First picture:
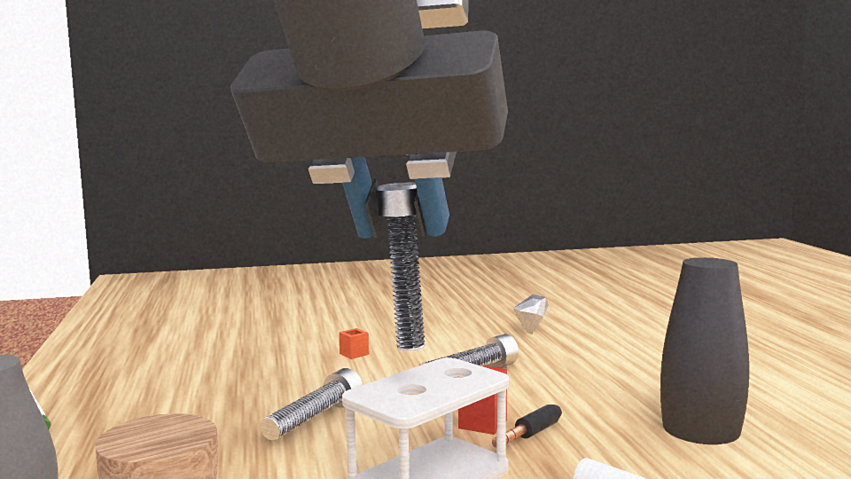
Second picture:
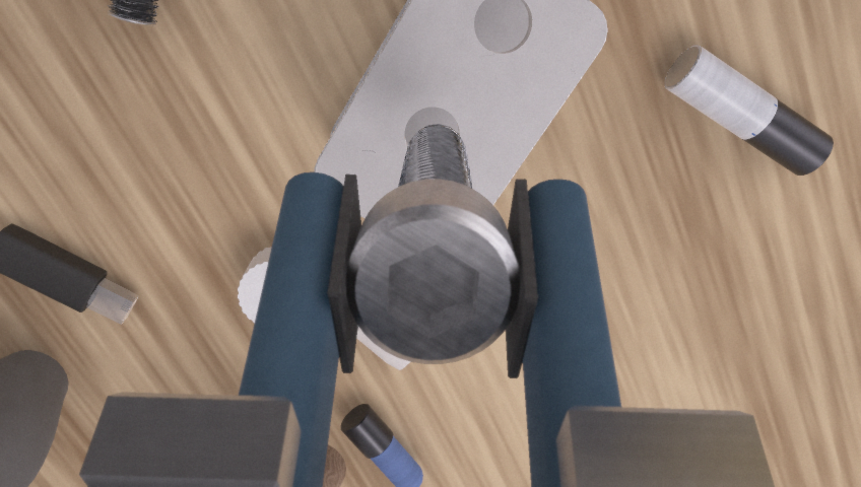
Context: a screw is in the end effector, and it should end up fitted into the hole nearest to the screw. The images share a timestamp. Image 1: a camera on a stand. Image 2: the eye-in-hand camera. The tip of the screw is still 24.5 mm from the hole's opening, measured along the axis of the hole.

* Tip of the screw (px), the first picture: (411, 346)
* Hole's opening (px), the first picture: (411, 389)
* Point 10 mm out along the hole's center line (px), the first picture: (411, 372)
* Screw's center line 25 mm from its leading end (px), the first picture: (407, 302)
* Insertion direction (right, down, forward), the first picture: [0.01, 0.98, 0.18]
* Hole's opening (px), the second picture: (432, 134)
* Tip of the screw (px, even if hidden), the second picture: (436, 153)
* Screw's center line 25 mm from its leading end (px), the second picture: (435, 177)
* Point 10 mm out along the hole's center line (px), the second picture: (433, 141)
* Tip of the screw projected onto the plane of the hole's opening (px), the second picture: (432, 134)
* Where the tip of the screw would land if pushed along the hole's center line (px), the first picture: (411, 389)

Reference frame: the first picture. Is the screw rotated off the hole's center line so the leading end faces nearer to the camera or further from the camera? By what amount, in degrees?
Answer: 1° nearer

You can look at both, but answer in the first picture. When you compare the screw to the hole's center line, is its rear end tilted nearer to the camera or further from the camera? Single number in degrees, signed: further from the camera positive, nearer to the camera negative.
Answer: 1
